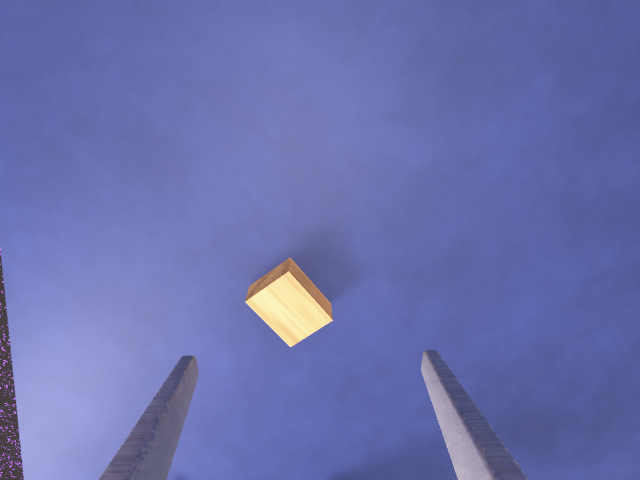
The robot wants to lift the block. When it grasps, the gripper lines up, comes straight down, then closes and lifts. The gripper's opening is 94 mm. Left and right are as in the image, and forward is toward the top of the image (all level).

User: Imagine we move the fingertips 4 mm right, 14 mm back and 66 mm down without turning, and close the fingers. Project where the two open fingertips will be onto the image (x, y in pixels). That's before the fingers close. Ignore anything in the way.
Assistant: (238, 304) and (393, 301)

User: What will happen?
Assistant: It's held firmly, and lifts cleanly.
